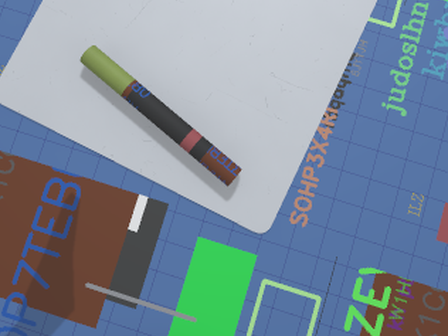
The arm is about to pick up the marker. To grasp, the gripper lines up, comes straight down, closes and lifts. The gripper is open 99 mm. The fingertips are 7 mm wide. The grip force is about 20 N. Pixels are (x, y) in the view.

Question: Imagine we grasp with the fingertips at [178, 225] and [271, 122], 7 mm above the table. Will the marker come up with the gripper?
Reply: Yes
